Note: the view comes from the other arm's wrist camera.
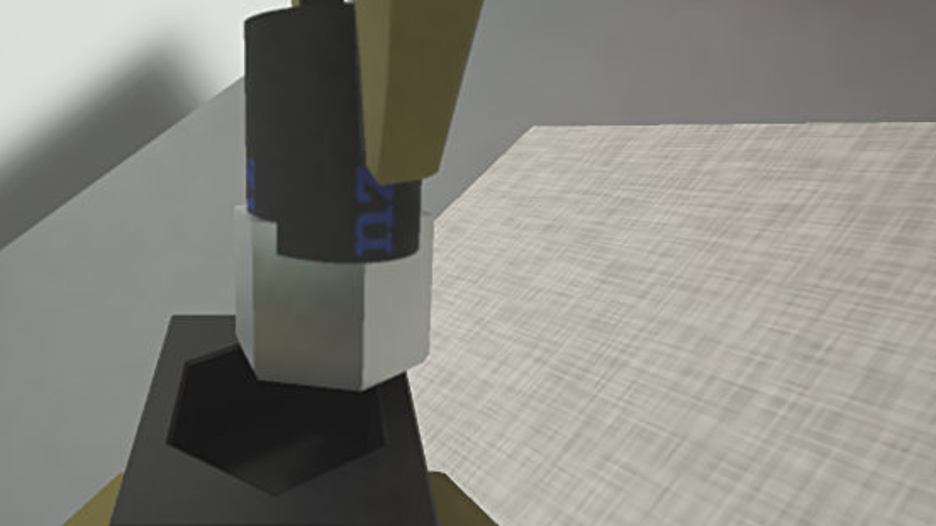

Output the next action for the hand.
Tilt the held component's back end 17° towards the camera, pivoting on its tip. Twist it 15° clockwise, as seen from its back end. Move the held component 5.3 mm left and 3.9 mm towards the camera. Then slide it straight in.

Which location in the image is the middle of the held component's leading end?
[328, 353]

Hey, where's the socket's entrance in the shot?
[279, 399]

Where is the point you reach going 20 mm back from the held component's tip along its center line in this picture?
[330, 170]

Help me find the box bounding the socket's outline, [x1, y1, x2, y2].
[172, 334, 383, 485]

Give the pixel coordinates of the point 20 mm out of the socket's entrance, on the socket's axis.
[276, 232]

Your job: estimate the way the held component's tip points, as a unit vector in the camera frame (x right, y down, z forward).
[0.00, 0.98, 0.19]

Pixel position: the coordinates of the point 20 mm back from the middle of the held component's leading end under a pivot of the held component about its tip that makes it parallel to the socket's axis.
[333, 185]

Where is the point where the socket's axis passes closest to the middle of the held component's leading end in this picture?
[278, 376]

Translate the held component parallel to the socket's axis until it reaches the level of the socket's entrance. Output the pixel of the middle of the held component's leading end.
[328, 375]

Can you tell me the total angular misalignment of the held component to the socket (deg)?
17
